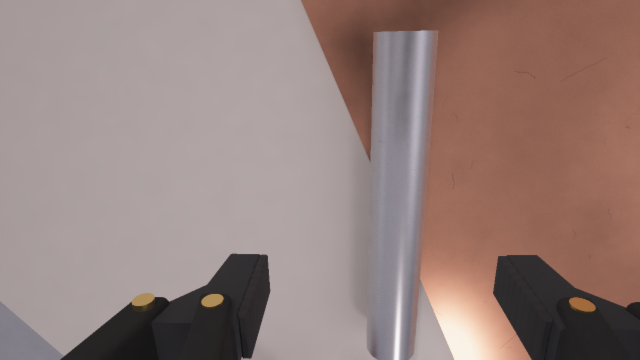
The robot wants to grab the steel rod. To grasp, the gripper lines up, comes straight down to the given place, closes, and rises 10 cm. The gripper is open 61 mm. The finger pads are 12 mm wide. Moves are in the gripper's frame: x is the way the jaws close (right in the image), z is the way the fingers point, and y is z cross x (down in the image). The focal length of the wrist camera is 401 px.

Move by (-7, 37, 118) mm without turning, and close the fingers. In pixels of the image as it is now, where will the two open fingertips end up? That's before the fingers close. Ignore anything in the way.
(296, 216) and (401, 215)

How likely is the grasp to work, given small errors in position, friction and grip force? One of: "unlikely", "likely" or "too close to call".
unlikely
